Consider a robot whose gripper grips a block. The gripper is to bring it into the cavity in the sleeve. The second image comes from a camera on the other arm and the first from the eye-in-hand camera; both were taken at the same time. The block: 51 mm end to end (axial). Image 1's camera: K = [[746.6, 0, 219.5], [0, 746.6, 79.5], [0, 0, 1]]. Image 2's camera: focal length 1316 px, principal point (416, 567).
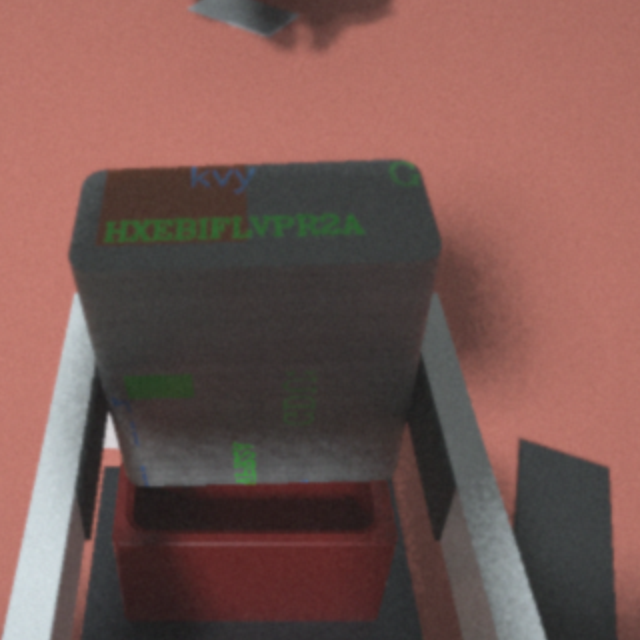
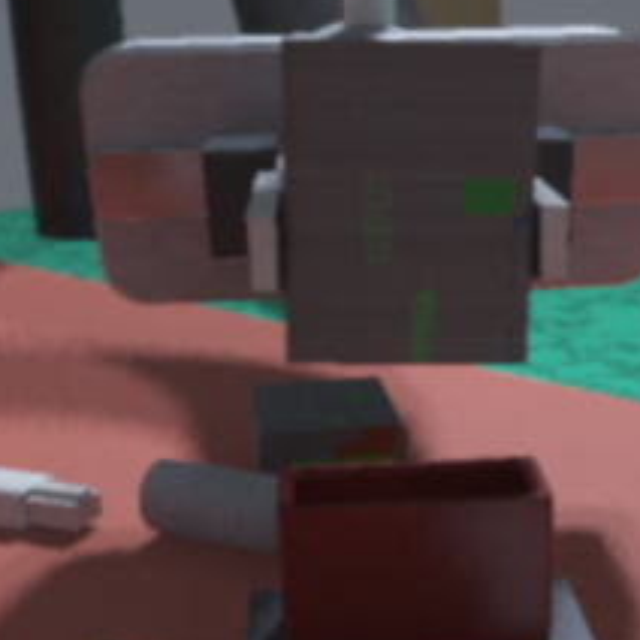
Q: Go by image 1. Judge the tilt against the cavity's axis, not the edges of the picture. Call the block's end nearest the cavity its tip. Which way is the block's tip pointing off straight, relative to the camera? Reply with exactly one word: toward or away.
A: away
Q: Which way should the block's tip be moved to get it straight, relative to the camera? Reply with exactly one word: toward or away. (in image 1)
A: toward
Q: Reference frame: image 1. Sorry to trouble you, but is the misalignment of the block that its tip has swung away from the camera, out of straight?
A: Yes
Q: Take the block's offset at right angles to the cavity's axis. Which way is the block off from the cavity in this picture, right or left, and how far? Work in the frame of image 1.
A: Right, 0.7 mm
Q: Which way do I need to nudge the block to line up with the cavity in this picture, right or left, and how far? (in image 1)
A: Left, 0.7 mm
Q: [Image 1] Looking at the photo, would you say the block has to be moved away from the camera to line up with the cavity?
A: Yes
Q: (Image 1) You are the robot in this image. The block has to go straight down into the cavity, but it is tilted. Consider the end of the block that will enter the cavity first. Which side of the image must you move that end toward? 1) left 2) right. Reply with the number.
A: 1
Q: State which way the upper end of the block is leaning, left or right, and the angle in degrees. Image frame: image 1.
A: Left, 2.3 degrees
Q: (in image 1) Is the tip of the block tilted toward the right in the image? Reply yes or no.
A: yes
